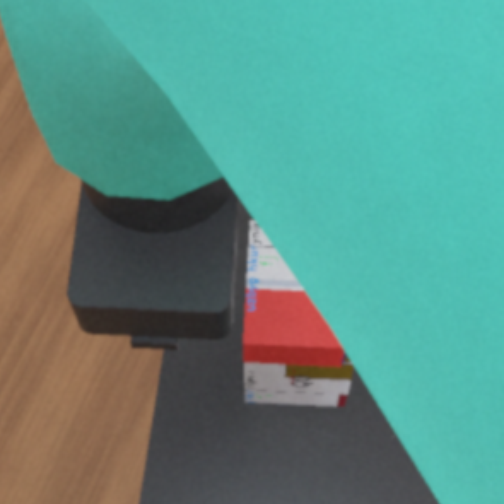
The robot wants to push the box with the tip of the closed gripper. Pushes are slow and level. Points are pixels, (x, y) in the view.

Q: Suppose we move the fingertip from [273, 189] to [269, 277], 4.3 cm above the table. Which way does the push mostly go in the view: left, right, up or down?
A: down

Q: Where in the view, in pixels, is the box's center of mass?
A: [299, 317]

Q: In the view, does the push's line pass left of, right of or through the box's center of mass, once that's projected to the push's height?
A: Left of it

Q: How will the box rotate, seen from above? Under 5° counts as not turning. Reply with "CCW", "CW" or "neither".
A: CCW
